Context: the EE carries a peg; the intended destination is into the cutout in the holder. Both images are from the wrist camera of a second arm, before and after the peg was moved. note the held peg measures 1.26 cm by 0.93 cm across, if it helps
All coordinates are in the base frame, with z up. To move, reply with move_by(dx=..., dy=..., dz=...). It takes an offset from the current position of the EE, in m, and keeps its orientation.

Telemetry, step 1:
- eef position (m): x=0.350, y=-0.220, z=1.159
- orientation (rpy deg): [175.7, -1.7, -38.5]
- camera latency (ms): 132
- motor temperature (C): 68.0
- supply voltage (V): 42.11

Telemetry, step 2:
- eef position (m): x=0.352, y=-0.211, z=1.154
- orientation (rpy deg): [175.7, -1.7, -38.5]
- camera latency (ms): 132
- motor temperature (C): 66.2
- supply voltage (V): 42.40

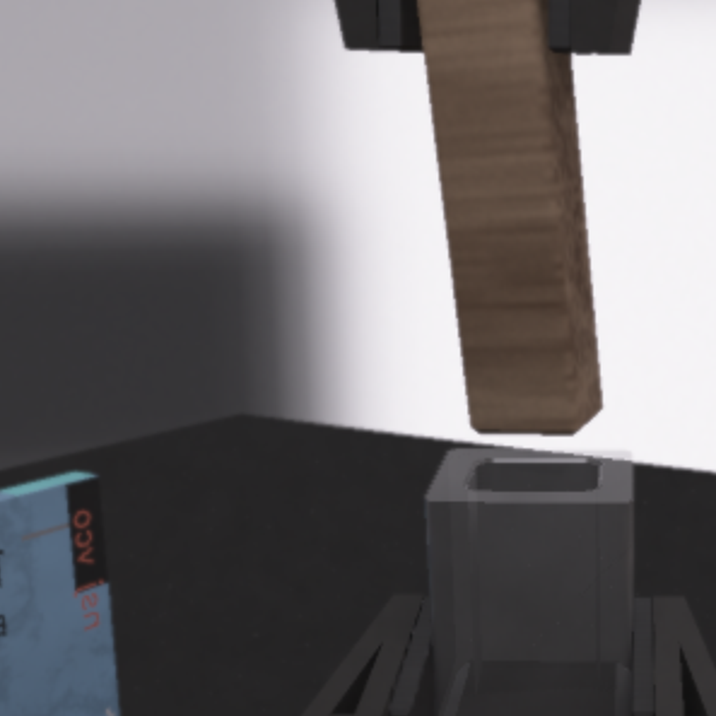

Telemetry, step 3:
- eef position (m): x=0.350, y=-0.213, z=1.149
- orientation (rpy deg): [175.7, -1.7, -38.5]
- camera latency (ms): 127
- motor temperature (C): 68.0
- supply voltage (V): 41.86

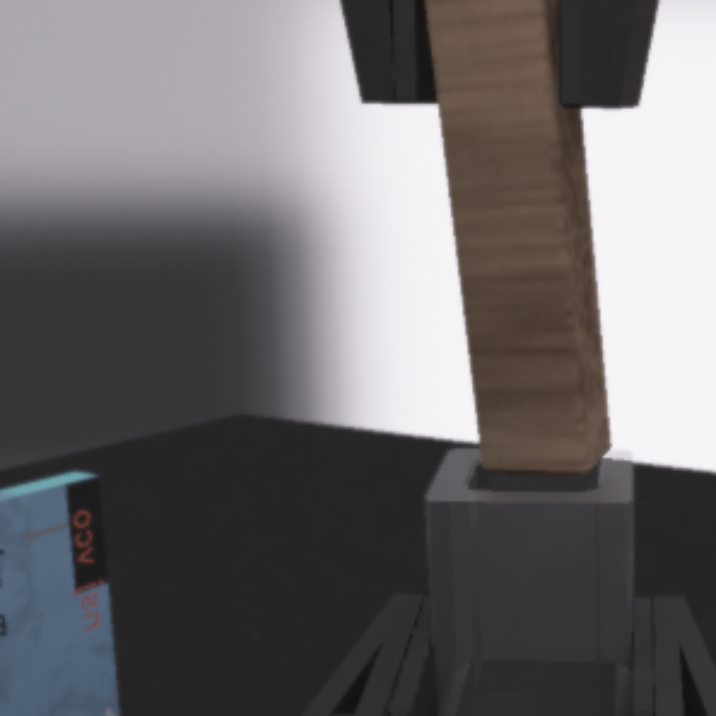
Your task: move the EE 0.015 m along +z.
move_by(dx=0.000, dy=0.000, dz=0.015)
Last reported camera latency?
127 ms
